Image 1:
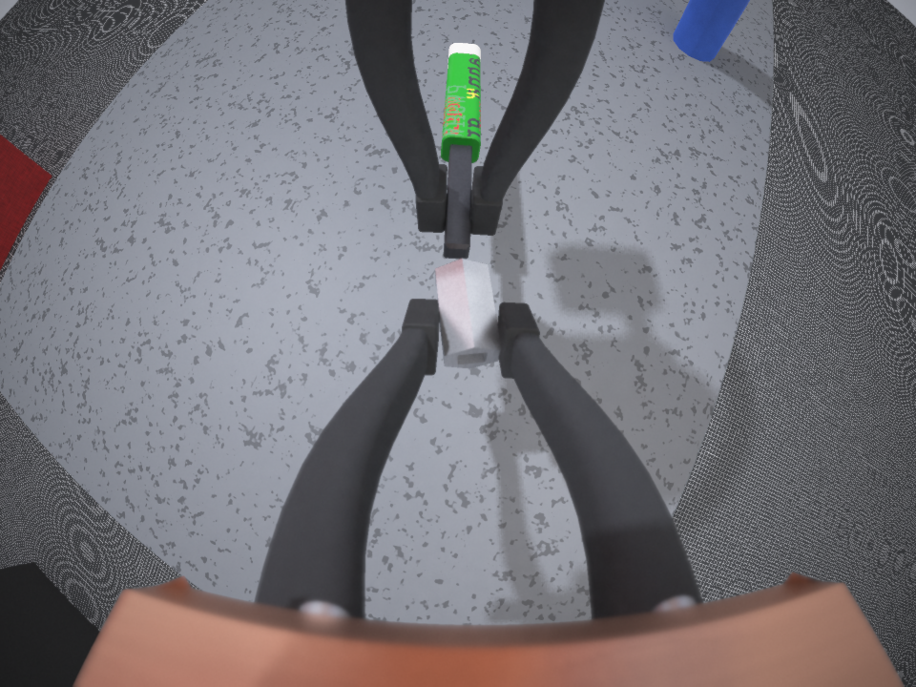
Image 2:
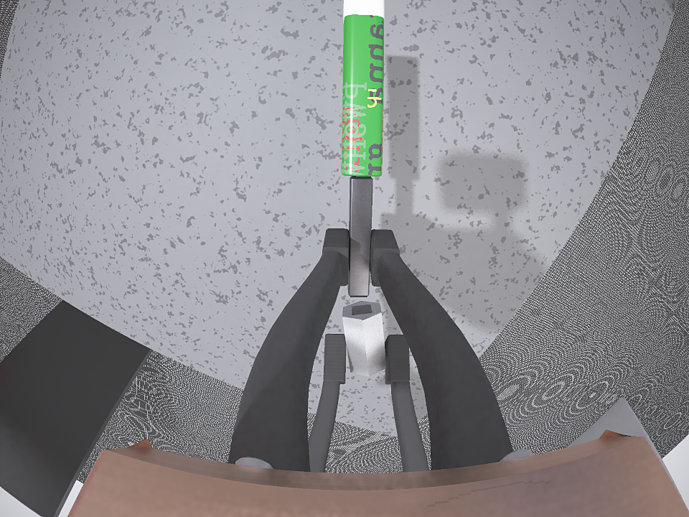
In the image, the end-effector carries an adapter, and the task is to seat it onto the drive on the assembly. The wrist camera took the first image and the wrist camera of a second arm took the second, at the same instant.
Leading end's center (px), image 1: (460, 273)
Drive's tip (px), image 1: (456, 253)
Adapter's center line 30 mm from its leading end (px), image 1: (471, 351)
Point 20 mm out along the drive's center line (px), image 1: (454, 301)
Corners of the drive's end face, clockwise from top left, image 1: (446, 247), (468, 248), (466, 260), (445, 258)
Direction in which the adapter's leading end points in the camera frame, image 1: [-0.11, -0.93, 0.35]
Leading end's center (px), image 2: (361, 309)
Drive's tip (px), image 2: (358, 294)
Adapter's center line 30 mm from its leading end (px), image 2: (367, 360)
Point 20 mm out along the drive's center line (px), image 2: (356, 331)
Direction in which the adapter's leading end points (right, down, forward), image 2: [-0.13, -0.95, -0.29]
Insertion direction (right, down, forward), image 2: [0.01, -0.96, -0.29]
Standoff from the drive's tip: 8.1 mm
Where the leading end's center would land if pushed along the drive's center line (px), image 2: (362, 294)
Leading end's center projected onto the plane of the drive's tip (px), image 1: (461, 254)

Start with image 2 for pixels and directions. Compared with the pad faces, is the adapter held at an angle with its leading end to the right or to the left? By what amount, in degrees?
Left, 8°

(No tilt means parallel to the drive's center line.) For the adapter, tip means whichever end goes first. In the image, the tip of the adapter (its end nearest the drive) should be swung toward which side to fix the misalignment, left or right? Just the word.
right

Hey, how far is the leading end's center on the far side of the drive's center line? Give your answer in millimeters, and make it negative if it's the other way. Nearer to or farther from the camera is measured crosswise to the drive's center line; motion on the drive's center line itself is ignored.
+0.4

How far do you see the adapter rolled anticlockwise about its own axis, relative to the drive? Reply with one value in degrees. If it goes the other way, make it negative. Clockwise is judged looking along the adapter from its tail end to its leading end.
+3
